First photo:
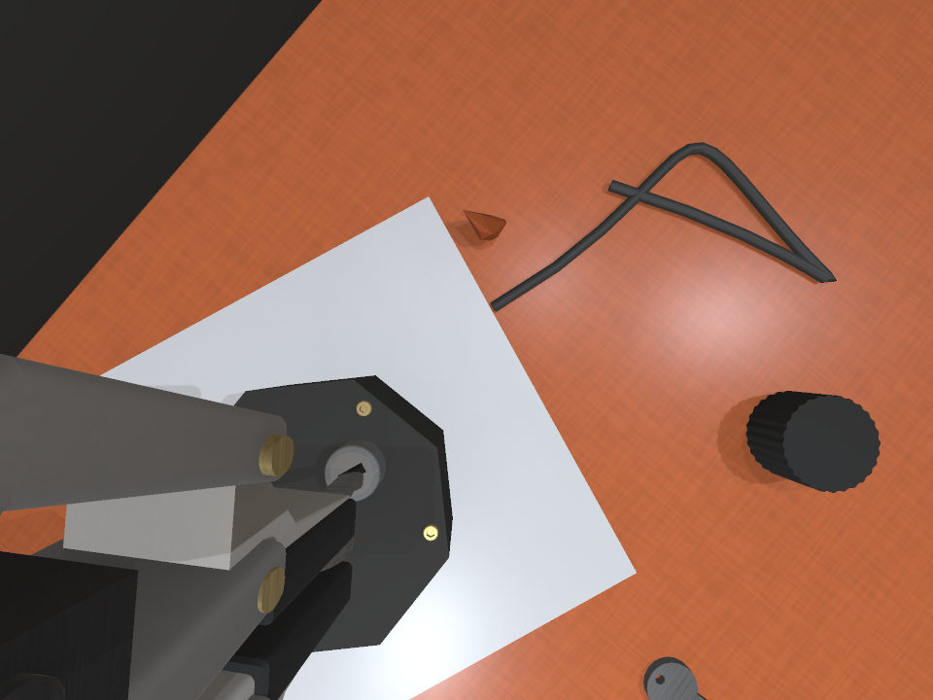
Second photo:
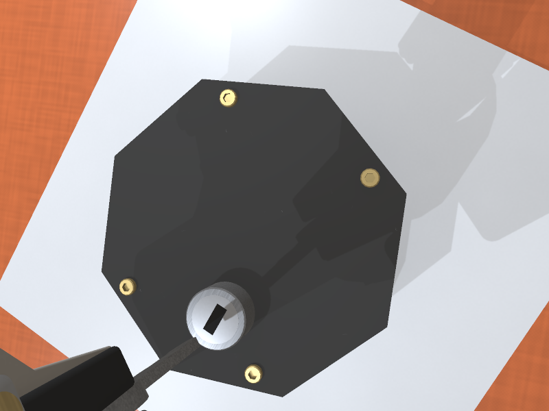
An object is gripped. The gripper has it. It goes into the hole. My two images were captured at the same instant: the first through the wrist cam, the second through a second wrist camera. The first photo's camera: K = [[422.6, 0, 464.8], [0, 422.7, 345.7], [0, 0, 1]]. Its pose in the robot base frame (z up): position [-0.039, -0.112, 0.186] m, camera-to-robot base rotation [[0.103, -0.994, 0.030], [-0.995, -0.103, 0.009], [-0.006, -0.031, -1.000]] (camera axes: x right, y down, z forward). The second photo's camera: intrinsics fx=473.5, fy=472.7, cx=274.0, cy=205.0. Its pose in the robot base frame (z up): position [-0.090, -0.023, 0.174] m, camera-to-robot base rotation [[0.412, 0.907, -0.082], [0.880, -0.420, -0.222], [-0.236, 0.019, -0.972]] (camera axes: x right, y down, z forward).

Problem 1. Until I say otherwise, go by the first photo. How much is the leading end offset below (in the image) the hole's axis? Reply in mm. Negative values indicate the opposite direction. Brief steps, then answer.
Leading end at (356,476), hole at (352,473)
Gap along the axis ≈ 10.6 mm
Pushed straight in, it lands at (365,467)
Its miss has a component of 6.4 px toward the top of the picture
Scale that way ≈ 3.2 px/mm
Offset = 6.4 / 3.2 = 2.0 mm
=> -2.0
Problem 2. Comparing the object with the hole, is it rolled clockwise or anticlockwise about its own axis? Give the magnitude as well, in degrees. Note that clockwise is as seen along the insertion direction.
Clockwise, 30°
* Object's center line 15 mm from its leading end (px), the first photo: (341,492)
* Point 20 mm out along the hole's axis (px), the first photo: (331,493)
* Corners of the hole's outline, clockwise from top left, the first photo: (337,475), (361,462), (366,471), (342,484)
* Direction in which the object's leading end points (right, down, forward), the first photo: [0.01, 0.03, 1.00]
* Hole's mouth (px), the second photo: (214,319)
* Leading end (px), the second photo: (190,344)
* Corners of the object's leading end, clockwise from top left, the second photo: (184,341), (191,338), (196,346), (189,350)
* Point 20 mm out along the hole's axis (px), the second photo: (184,340)
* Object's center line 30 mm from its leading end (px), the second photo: (127,391)
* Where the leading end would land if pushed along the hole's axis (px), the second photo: (206,332)
